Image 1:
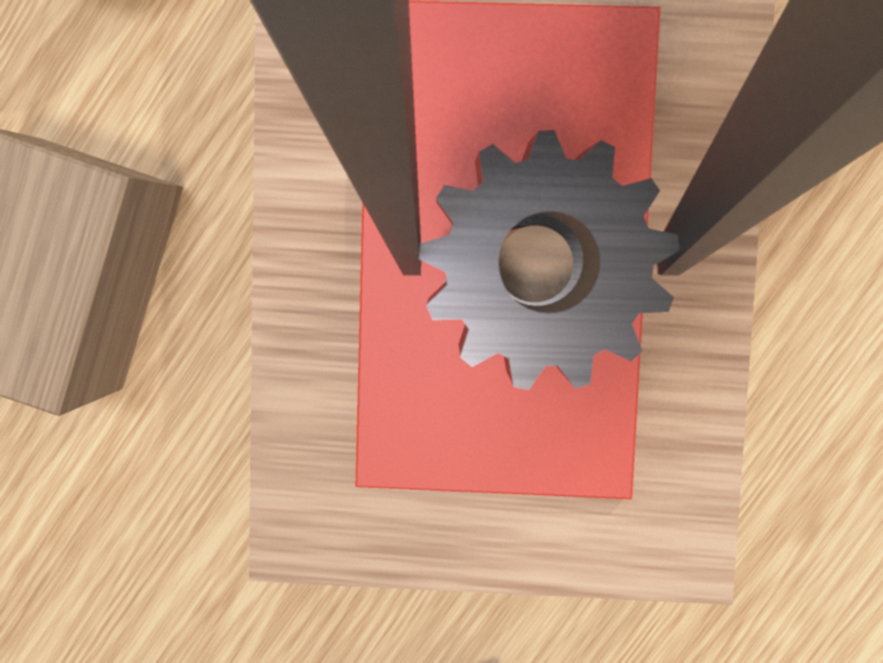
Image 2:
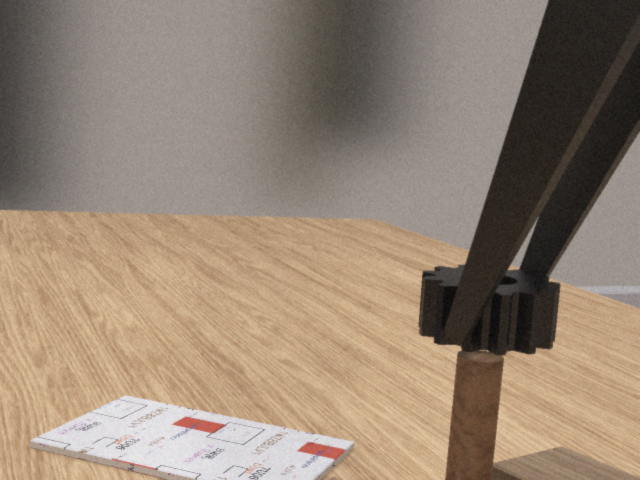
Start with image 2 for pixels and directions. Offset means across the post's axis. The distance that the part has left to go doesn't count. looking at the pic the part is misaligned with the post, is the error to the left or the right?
to the right
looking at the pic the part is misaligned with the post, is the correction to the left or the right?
to the left
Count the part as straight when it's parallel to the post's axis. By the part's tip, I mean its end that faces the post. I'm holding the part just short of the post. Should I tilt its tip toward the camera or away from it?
Toward the camera.
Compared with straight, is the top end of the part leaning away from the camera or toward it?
Toward
